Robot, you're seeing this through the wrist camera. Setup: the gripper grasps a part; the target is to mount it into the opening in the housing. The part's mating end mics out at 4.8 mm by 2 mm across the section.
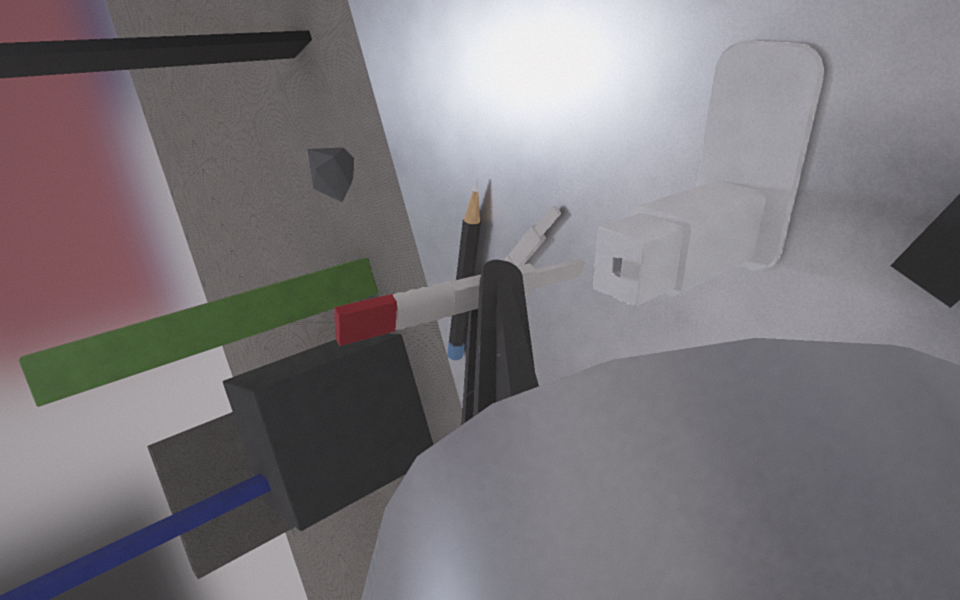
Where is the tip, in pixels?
[580, 266]
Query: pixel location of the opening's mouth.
[616, 267]
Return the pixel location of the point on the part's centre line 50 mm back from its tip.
[397, 312]
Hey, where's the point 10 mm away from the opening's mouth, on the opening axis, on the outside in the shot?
[590, 277]
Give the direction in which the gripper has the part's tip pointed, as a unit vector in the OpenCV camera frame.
[0.87, -0.22, 0.45]
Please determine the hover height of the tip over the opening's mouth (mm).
6.4 mm
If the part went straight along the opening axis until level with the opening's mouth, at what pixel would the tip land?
[597, 260]
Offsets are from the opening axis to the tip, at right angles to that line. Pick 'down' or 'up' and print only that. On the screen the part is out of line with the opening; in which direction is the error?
up
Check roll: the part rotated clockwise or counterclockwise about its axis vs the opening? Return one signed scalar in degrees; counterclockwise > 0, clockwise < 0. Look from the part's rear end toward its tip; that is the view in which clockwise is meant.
-15
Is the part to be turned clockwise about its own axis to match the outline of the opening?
no
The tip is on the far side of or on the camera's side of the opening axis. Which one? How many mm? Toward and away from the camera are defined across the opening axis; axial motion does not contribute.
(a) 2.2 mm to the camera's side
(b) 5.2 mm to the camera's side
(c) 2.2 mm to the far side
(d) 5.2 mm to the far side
d
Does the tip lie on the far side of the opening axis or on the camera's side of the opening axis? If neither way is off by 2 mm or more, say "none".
far side
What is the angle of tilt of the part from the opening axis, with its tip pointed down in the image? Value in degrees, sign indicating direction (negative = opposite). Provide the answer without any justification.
6
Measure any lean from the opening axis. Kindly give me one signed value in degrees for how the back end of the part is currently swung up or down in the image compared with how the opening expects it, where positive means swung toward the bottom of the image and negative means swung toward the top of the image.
-6°
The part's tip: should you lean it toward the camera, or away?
away
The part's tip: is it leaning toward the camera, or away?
toward
